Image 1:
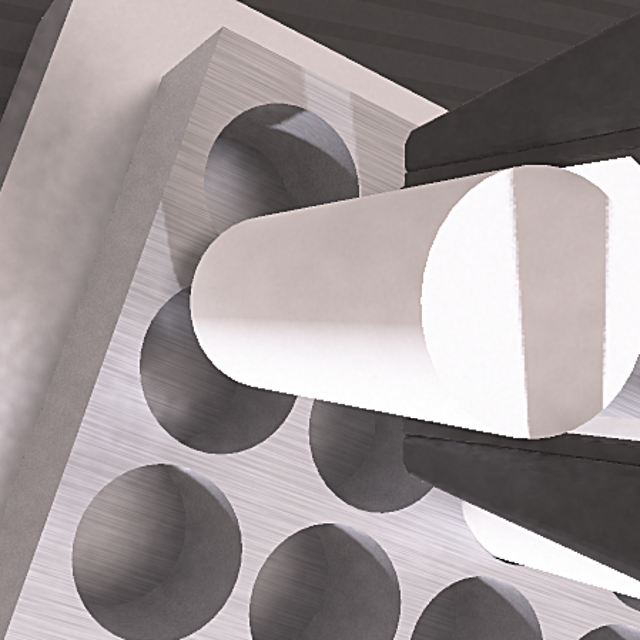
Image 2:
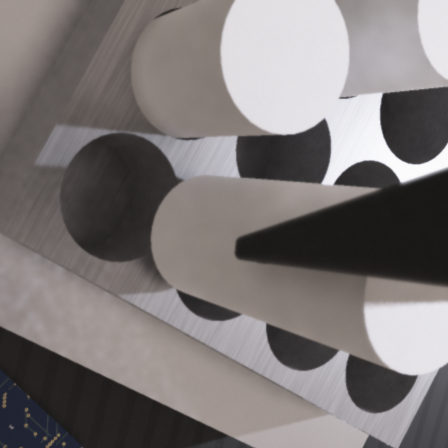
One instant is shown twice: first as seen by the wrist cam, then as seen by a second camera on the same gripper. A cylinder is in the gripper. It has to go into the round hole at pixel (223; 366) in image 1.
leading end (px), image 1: [270, 302]
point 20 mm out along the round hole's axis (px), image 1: [273, 367]
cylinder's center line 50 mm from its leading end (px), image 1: [447, 302]
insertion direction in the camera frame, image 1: [-0.32, 0.02, 0.95]
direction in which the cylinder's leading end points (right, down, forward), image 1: [-0.32, -0.04, 0.95]
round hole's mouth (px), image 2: [224, 264]
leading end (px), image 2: [203, 235]
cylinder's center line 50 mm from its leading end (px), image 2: [355, 269]
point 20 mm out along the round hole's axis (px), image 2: [270, 276]
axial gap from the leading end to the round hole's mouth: 6 mm
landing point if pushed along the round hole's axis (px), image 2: [192, 233]
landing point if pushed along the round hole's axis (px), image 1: [256, 304]

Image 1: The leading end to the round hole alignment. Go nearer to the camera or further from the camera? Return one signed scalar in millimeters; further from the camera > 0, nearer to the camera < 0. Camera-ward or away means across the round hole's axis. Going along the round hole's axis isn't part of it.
-7

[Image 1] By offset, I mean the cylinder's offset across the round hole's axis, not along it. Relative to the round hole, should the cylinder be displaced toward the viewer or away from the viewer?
Toward the viewer

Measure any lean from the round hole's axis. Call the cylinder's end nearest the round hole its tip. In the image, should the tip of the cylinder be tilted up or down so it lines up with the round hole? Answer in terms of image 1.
down

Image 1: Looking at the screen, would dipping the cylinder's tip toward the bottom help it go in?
Yes

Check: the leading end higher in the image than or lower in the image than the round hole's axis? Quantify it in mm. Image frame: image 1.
higher, 10 mm

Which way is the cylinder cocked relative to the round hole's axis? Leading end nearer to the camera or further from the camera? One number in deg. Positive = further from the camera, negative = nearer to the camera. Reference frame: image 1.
0.2

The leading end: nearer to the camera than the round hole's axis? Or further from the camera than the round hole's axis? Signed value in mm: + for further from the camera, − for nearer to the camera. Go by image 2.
-11

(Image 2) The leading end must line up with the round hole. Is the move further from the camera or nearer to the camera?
further
